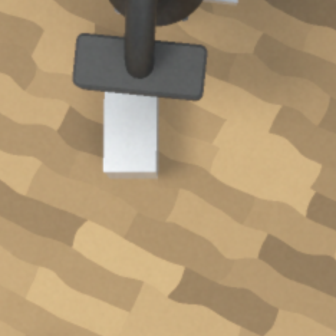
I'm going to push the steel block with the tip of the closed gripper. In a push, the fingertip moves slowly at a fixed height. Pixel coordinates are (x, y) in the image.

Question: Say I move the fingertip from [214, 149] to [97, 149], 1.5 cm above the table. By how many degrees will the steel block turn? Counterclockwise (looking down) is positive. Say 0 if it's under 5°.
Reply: -57
